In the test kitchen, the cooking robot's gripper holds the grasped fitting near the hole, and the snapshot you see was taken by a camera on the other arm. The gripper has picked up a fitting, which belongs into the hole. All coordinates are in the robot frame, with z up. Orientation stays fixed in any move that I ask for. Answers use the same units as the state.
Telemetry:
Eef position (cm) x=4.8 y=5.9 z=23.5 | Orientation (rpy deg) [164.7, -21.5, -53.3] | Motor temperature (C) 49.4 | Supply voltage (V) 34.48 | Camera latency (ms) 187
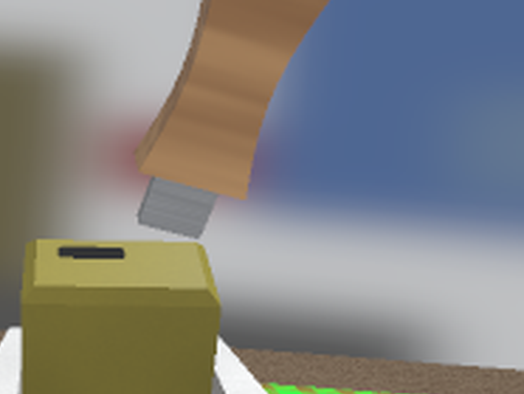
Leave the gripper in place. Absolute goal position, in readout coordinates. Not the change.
x=4.8 y=5.9 z=23.5
